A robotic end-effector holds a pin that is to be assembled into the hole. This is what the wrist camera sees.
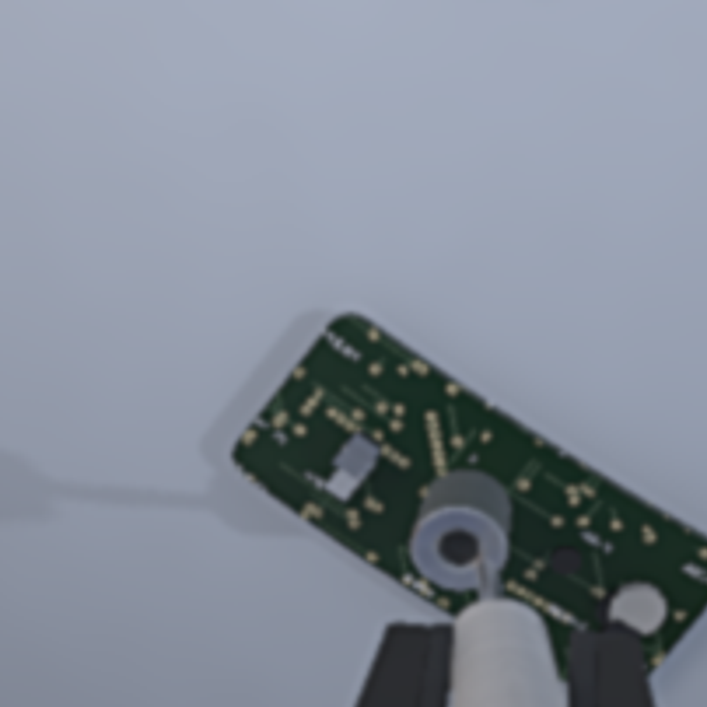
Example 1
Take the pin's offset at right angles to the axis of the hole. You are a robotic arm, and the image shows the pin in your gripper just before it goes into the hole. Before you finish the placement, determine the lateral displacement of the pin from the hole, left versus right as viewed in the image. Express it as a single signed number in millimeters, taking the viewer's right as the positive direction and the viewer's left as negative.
+3.3 mm

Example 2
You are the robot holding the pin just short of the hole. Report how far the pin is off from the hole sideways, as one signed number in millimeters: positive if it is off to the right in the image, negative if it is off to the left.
+3.3 mm

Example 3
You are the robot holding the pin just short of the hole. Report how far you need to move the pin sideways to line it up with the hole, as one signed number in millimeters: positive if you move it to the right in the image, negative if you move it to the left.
-3.3 mm

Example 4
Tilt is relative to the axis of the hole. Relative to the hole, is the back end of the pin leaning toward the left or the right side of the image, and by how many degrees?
Toward the right side, 6 degrees
